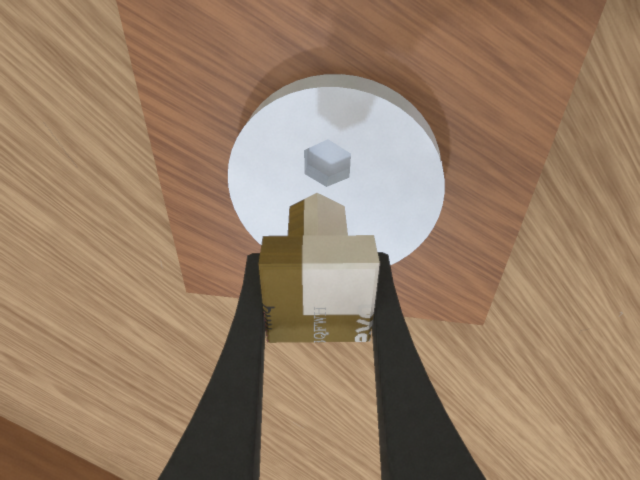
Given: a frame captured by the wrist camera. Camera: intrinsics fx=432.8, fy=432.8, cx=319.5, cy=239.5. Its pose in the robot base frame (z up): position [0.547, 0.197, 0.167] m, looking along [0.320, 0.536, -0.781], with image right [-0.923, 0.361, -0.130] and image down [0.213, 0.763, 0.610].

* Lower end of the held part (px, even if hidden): [317, 217]
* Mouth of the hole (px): [327, 164]
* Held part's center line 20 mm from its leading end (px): [317, 256]
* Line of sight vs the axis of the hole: 28.7°
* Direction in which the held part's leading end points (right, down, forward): [-0.02, -0.61, 0.79]
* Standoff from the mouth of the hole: 35 mm
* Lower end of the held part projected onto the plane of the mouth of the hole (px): [329, 166]
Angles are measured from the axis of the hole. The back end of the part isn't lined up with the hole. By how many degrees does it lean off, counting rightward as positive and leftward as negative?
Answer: +8.3°
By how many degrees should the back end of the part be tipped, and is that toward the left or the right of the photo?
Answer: 8.3°, toward the left.
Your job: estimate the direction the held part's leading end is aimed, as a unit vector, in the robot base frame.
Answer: [0.14, -0.05, -0.99]
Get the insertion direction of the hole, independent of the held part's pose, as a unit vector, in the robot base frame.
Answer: [0.00, 0.00, -1.00]
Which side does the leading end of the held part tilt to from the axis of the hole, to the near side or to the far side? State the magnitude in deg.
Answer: 2.0° to the far side
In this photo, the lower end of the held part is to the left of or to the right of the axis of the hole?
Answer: Right
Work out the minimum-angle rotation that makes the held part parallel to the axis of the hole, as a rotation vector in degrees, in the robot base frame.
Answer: [3, 8, 0]
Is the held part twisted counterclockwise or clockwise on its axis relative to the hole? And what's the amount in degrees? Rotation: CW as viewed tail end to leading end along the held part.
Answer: 0.8° counterclockwise
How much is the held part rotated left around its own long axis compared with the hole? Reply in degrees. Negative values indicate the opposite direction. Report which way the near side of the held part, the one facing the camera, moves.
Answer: 0.8
